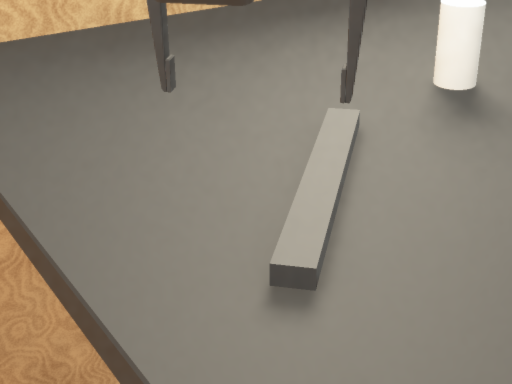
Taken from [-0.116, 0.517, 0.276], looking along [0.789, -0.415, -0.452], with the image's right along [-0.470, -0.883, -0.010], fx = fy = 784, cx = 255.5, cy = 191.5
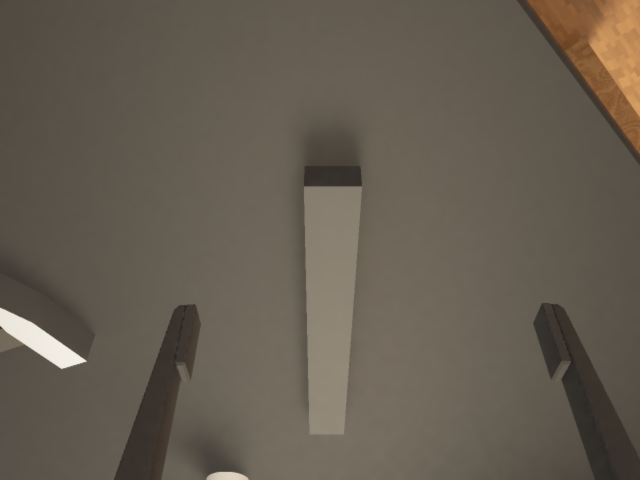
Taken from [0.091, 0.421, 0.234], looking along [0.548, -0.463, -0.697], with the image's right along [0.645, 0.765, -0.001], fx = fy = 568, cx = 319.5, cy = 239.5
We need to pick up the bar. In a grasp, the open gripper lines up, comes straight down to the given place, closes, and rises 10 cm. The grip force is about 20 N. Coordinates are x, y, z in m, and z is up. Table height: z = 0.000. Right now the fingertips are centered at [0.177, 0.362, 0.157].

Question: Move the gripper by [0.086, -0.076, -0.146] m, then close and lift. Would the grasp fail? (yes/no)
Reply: no
